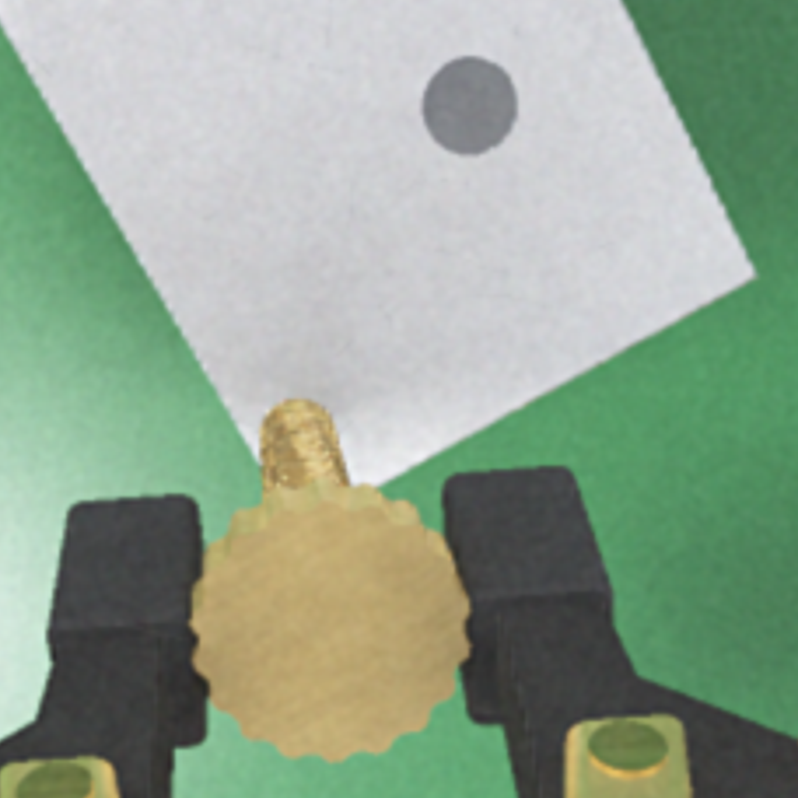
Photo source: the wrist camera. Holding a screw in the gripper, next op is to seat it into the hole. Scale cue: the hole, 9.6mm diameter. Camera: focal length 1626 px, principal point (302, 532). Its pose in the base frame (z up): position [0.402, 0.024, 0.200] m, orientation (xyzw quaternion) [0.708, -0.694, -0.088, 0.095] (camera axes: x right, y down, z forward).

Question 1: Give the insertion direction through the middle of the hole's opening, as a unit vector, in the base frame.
[0.00, 0.00, -1.00]
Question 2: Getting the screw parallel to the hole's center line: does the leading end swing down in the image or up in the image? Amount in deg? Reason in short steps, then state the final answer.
Leading end at (297, 435)
50 mm back along its center line: (329, 621)
If it were straight, that would be at (300, 578)
The difference has a component of 43.9 px down in the image
At about 13.78 px/mm, that's 43.9 / 13.78 = 3.2 mm
Its back end leans asin(3.2 / 50) = 4° that way, so its leading end points up in the image
Answer: 4° down
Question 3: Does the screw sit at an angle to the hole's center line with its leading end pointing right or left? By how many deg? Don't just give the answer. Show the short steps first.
Leading end at (297, 435)
50 mm back along its center line: (329, 621)
If it were straight, that would be at (300, 578)
The difference has a component of 29.2 px right
At about 14.41 px/mm, that's 29.2 / 14.41 = 2.0 mm
Its back end leans asin(2.0 / 50) = 2° that way, so its leading end points left
Answer: 2° left
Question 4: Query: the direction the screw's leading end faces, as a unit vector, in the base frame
[0.06, 0.04, -1.00]
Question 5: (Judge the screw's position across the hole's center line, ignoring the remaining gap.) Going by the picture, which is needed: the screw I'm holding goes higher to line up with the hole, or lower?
higher
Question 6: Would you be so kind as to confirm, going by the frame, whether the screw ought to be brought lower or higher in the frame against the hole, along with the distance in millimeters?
Higher, 31.4 mm
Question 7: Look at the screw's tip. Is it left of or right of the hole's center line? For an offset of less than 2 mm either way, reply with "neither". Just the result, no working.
left
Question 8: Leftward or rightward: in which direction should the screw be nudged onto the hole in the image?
Rightward
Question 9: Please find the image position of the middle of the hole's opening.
(470, 106)
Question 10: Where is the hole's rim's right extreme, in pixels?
(518, 106)
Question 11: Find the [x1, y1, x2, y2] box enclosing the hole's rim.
[422, 56, 518, 155]
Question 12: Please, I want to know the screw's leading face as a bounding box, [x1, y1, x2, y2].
[258, 397, 335, 472]
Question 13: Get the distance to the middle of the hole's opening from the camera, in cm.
16.6 cm
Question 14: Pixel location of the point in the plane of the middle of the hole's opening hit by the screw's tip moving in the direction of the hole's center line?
(297, 420)
